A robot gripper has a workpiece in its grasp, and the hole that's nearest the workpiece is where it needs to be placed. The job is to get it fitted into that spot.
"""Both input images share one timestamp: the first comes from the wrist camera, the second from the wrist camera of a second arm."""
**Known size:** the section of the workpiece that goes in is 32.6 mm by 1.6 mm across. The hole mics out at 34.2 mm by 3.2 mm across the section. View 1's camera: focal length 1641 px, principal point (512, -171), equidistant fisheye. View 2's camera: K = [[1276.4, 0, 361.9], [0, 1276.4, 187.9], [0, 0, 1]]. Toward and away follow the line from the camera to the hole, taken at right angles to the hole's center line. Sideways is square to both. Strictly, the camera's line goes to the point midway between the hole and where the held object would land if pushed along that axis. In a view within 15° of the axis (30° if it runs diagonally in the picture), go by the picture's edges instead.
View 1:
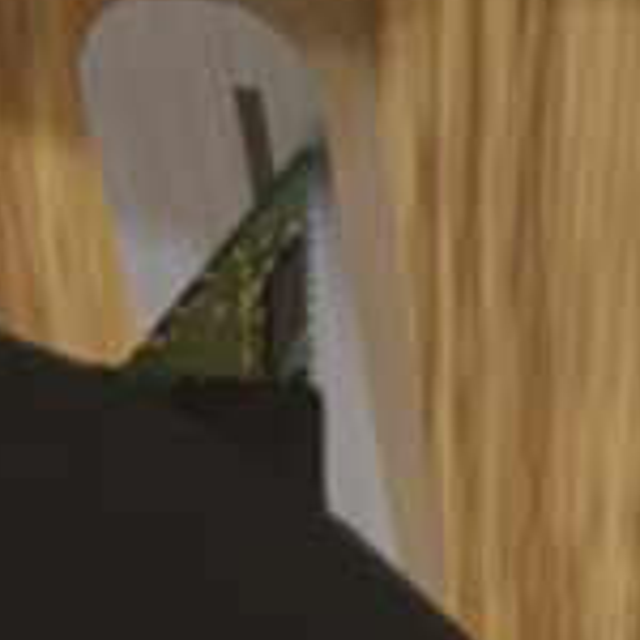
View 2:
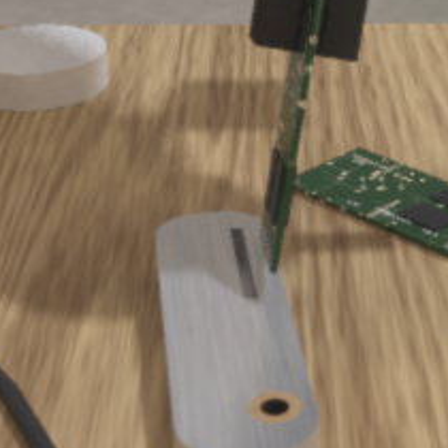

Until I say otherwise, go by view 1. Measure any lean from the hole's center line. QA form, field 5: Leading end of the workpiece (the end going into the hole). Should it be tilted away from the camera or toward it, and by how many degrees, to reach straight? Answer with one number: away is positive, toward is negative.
-18°
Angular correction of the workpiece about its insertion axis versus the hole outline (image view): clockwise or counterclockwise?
counterclockwise
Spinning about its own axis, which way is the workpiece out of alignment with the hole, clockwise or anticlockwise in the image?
It's out clockwise.
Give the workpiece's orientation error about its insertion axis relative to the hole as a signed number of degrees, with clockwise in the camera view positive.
4°
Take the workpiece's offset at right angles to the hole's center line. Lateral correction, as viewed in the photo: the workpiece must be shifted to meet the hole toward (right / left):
Left
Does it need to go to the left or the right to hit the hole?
left
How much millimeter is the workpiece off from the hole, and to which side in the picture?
7.2 mm to the right
